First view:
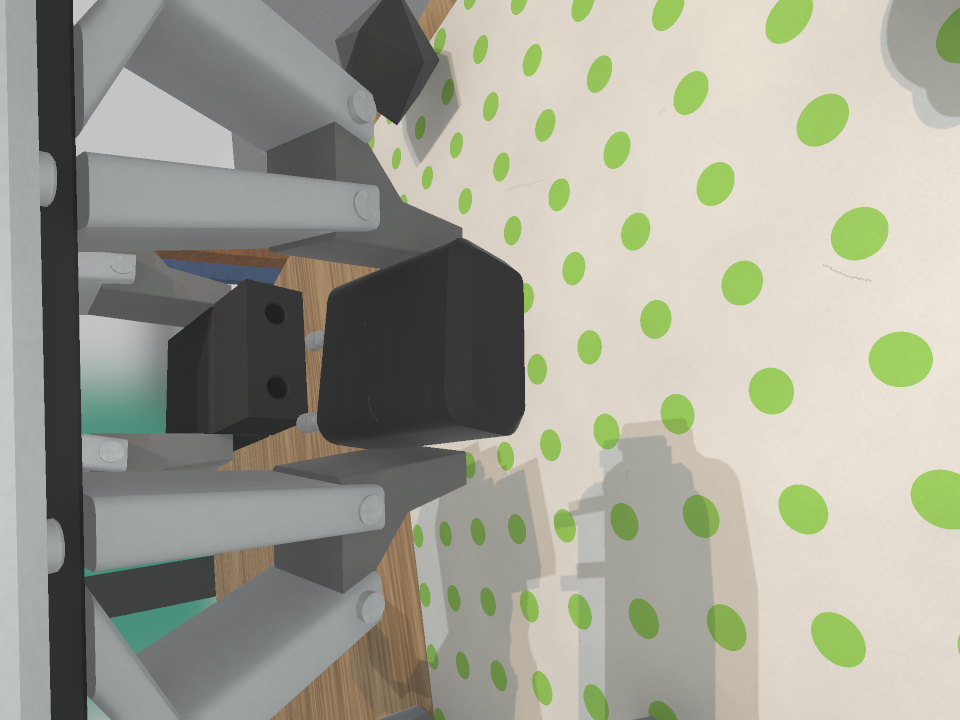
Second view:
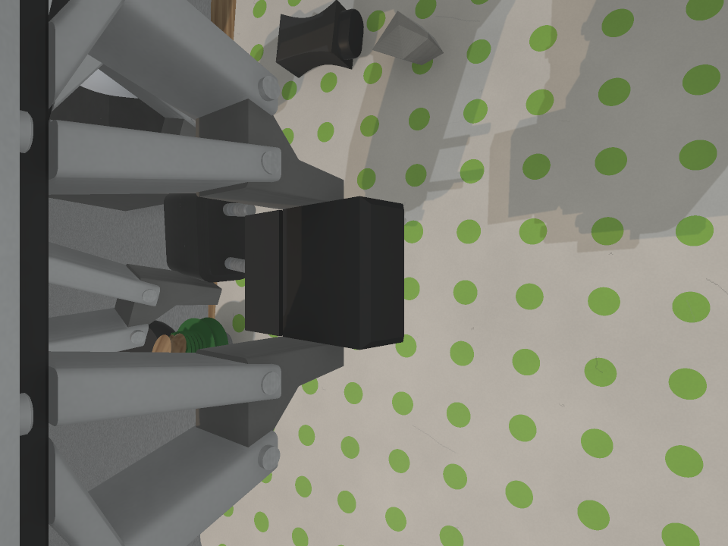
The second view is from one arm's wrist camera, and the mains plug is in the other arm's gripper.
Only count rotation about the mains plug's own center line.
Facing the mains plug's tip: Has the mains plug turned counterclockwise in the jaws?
yes

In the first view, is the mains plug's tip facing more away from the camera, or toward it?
away

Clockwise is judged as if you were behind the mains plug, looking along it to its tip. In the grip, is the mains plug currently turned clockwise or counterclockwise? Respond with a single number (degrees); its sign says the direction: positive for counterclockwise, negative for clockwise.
-14.3
